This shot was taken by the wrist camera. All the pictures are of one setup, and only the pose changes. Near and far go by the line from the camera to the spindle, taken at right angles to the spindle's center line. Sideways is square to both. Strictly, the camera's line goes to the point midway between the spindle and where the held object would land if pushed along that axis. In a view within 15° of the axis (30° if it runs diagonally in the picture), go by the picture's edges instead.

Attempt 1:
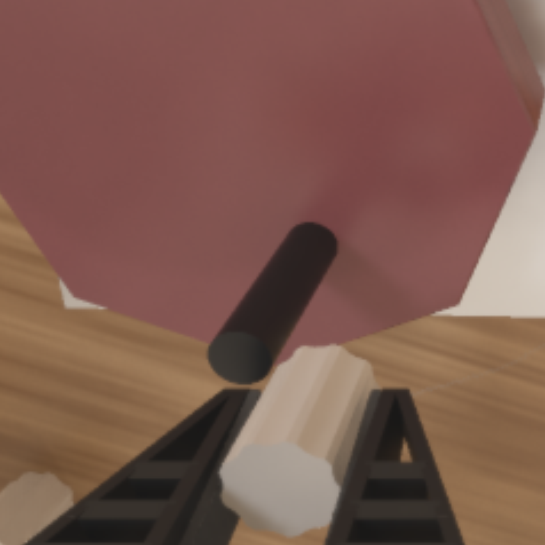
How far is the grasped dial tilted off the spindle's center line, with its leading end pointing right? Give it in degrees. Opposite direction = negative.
0

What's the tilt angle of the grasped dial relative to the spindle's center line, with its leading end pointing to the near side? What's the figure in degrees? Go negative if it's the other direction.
0

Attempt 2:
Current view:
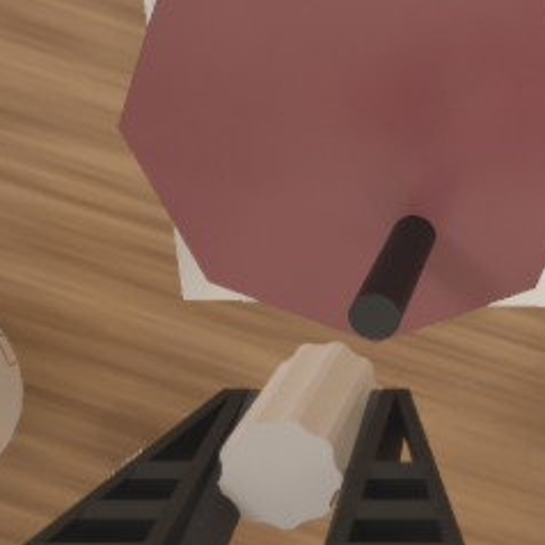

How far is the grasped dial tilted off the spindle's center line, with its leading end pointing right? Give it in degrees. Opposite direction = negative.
+2

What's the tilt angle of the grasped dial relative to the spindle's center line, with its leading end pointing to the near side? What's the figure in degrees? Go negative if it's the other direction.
-4

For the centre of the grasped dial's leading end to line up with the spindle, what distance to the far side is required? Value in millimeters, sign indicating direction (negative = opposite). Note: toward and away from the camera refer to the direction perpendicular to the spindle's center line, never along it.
+4

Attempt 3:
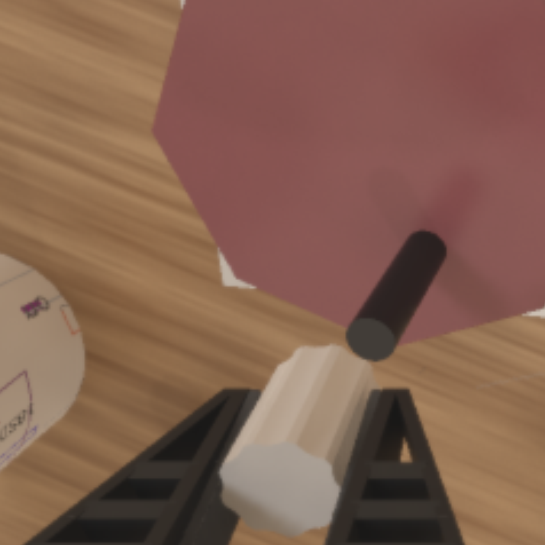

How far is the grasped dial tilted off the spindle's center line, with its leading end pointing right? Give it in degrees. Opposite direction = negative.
-6

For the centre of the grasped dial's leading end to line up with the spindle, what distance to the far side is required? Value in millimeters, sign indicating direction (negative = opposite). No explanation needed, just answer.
+12

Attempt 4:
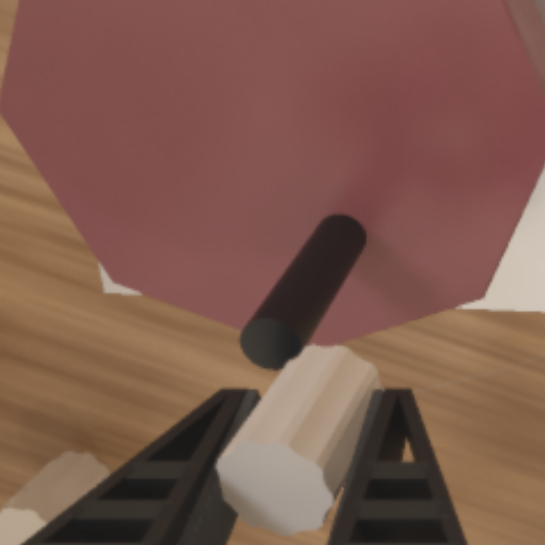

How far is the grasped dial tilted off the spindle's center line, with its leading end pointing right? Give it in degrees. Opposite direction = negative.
+4

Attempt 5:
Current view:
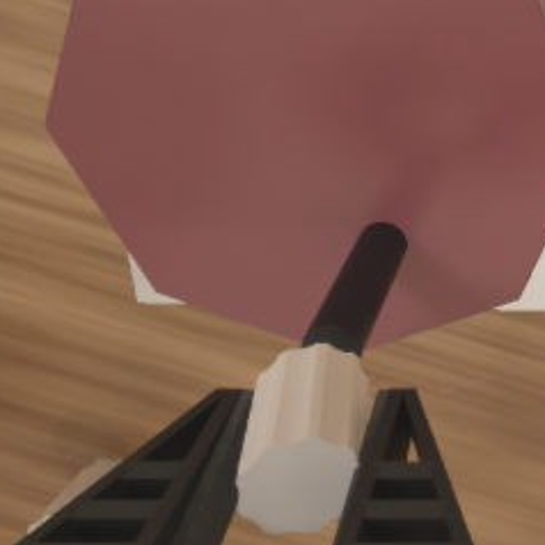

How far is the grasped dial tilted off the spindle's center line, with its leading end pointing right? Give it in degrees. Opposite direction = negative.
-14

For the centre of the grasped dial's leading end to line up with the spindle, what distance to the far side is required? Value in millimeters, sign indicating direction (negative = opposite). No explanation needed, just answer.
0
